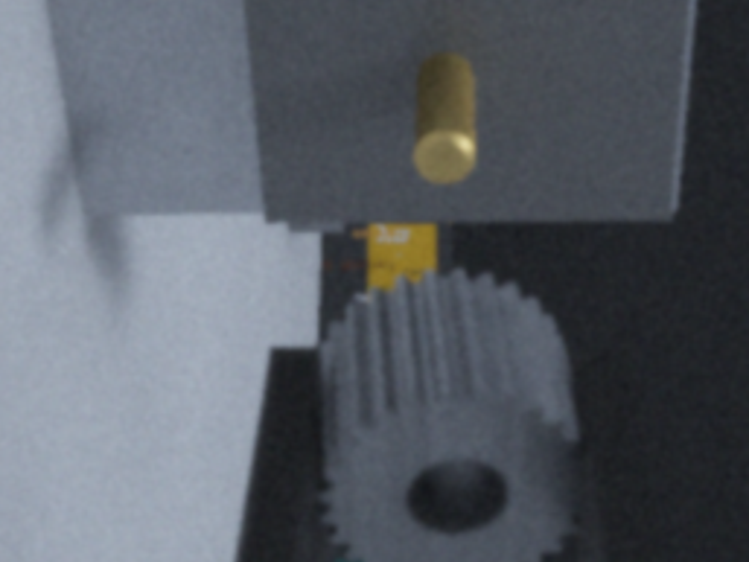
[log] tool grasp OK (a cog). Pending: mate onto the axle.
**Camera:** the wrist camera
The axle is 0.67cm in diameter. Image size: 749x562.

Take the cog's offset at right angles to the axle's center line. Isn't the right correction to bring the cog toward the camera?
No
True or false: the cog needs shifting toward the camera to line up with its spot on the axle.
False
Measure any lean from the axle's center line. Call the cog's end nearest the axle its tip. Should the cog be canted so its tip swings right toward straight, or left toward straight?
Right
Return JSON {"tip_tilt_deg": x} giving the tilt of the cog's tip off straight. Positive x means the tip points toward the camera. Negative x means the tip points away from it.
{"tip_tilt_deg": 2}
